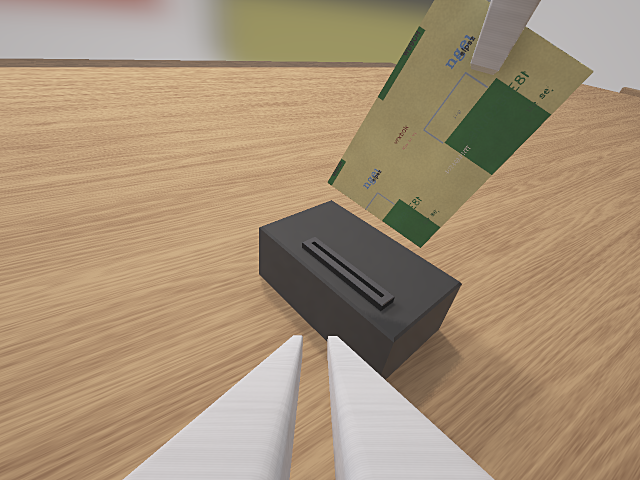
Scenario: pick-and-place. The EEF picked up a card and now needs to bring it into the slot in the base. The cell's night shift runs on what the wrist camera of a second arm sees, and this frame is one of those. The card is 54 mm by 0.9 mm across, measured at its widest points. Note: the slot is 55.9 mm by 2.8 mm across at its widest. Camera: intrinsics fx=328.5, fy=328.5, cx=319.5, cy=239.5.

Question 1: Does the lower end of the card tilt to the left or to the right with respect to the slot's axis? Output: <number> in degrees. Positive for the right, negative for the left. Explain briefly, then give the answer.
Lower end at [373, 214]
50 mm back along its center line: [443, 123]
If it were straight, that would be at [400, 105]
The difference has a component of 46.6 px to the right
At about 2.66 px/mm, that's 46.6 / 2.66 = 17.5 mm
Its back end leans asin(17.5 / 50) = 20° that way, so its lower end points to the left
=> -20

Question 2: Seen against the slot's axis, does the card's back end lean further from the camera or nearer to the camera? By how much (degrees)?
2 degrees nearer

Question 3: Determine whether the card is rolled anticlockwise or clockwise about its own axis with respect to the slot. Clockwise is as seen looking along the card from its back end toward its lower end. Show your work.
Across its lower end, its midline runs from [329, 184] to [418, 246]
Matched to the slot, that would run from [341, 179] to [410, 255]
So it's rolled about 25° anticlockwise
=> Anticlockwise

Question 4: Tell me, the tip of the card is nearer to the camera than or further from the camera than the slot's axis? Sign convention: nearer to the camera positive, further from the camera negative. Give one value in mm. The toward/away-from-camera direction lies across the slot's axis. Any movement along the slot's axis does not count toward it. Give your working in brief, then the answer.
Lower end at [373, 214], slot at [345, 267]
Gap along the axis ≈ 40.9 mm
Pushed straight in, it lands at [358, 277]
Its miss has a component of 7.1 px nearer to the camera
Scale that way ≈ 1.18 px/mm
Offset = 7.1 / 1.18 = 6.0 mm
=> 6.0

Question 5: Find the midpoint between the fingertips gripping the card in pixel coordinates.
[482, 70]

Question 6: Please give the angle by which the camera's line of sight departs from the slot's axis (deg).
49

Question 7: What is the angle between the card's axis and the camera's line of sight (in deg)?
60

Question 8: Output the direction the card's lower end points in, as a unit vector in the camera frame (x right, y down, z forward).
[-0.43, 0.65, 0.62]

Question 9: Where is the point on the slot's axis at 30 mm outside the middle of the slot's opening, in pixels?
[354, 223]

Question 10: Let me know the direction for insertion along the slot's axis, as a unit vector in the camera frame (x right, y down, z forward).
[-0.11, 0.79, 0.60]
